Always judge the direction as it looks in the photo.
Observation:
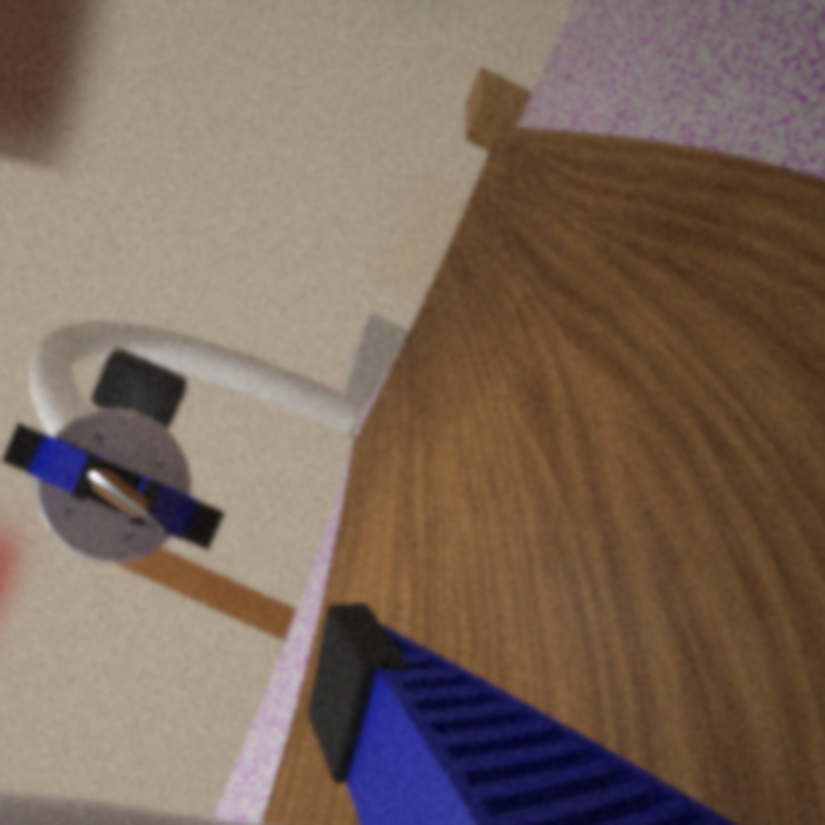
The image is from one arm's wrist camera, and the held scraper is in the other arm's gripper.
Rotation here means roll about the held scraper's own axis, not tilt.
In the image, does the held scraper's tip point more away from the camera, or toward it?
Toward
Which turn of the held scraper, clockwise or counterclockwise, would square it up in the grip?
Counterclockwise
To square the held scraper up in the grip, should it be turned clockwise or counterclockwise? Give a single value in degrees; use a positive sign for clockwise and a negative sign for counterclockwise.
-13.4
